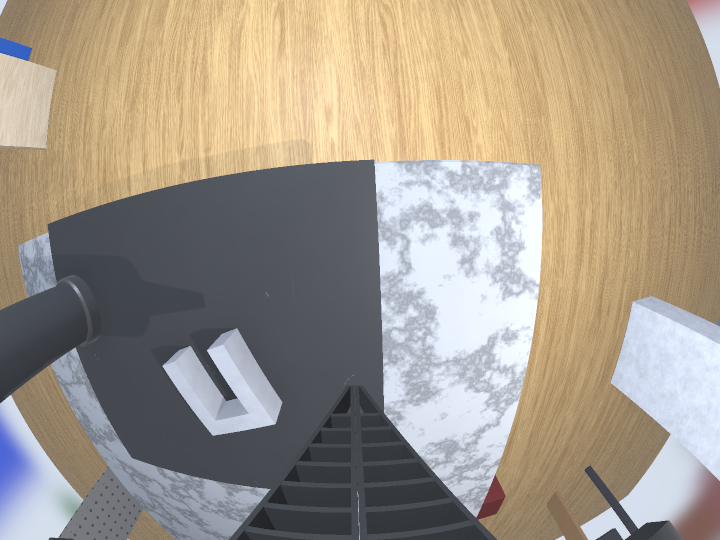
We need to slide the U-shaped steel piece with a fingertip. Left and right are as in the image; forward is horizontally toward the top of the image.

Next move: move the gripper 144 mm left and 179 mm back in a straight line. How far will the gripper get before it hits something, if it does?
All the way
